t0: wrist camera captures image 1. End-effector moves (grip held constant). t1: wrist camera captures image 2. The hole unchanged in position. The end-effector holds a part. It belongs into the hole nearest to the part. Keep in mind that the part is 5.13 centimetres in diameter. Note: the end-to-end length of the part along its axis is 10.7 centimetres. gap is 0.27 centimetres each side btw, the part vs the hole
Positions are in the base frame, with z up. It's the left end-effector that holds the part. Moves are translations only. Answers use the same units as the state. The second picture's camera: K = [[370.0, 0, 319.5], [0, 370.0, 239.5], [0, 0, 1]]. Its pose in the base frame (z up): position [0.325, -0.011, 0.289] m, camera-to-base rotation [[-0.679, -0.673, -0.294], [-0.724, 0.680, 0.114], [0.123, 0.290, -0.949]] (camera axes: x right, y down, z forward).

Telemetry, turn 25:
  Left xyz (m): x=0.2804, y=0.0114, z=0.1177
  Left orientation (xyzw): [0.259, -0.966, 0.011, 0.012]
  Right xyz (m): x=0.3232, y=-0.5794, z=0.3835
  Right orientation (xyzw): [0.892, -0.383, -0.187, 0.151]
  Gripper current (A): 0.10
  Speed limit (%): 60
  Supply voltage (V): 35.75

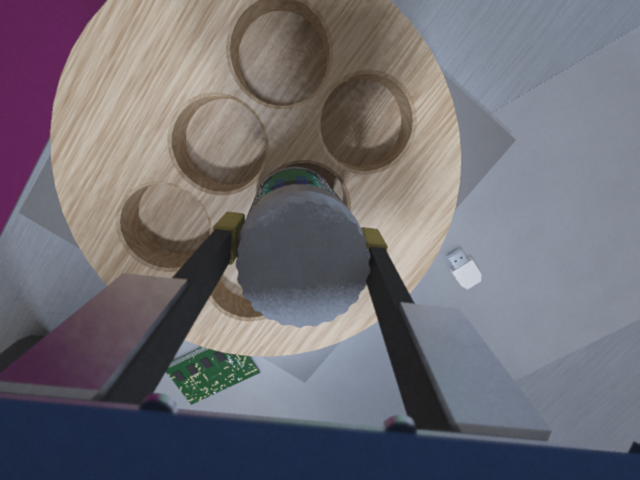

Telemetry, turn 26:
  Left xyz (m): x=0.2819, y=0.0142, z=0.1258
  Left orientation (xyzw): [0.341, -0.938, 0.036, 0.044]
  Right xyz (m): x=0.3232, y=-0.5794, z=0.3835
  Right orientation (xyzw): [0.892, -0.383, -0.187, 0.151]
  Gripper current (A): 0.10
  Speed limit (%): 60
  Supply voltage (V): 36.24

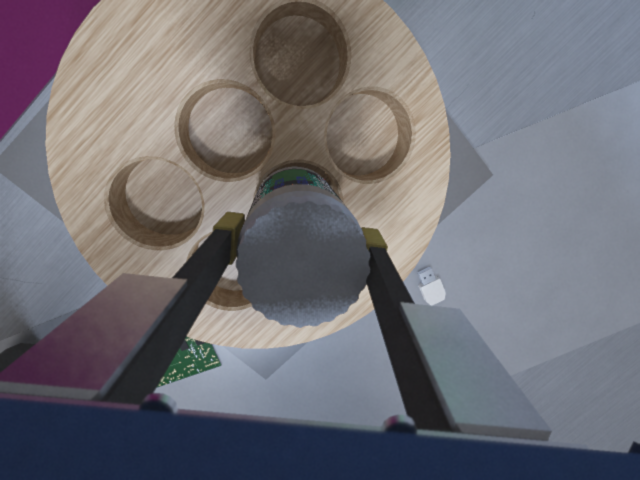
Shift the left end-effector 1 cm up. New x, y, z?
x=0.2819, y=0.0142, z=0.1358
